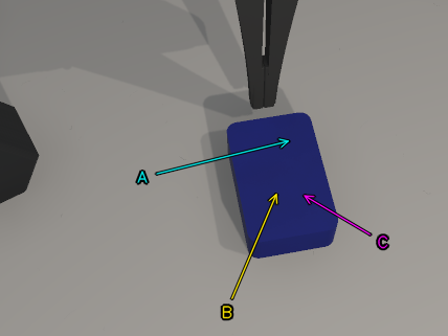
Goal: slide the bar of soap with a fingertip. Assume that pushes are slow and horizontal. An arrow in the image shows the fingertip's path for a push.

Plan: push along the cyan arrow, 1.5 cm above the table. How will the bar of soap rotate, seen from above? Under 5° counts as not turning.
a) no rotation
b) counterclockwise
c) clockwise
c
